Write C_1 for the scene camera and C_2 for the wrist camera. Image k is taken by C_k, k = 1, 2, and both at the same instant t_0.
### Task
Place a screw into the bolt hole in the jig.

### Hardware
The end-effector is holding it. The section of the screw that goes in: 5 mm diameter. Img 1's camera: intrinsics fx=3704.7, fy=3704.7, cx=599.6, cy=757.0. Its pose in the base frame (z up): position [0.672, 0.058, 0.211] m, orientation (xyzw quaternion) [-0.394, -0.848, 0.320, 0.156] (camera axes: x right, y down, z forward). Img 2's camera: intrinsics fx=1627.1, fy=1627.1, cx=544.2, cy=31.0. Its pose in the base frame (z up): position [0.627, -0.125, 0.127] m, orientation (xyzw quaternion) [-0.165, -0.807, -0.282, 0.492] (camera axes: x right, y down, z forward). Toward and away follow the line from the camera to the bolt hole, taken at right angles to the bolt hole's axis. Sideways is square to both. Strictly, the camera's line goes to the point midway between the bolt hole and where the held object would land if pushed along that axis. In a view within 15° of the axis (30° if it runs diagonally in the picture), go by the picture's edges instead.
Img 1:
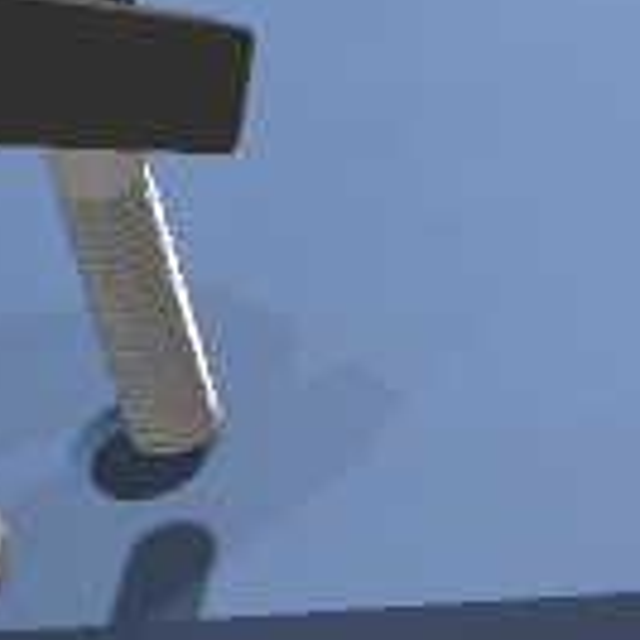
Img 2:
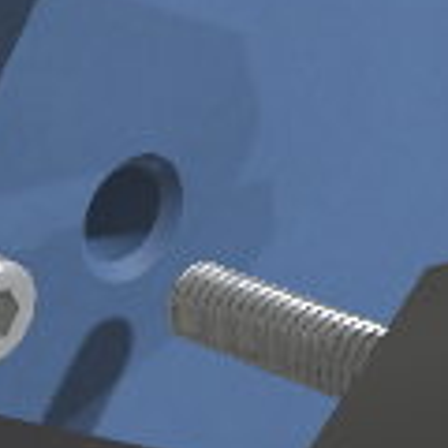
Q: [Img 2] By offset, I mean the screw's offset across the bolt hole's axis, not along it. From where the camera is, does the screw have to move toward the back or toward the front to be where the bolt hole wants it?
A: front
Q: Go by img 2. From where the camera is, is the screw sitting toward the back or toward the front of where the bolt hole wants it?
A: back
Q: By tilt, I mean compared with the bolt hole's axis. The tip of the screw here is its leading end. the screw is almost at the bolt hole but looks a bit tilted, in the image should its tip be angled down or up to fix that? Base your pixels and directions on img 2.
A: its tip should be angled up.
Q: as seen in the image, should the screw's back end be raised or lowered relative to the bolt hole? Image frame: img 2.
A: it should be lowered.
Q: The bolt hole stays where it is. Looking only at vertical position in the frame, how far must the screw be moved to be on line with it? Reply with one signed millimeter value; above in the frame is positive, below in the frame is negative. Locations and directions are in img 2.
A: +3 mm
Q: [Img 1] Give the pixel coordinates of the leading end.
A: [173, 425]
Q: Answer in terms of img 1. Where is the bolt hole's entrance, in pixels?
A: [142, 447]
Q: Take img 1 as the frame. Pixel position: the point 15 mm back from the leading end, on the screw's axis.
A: [106, 196]
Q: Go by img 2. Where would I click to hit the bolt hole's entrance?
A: [133, 218]
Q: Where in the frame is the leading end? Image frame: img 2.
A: [192, 298]
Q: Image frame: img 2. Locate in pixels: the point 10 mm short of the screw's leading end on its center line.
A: [319, 346]
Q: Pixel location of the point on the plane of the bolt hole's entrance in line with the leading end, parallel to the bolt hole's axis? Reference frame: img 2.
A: [143, 277]
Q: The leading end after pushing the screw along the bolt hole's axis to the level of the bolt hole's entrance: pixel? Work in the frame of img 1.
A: [191, 484]
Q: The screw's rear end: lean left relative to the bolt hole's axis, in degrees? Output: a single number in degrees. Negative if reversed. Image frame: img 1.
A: -1
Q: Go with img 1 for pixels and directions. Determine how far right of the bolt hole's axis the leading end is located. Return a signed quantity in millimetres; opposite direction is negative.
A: +2
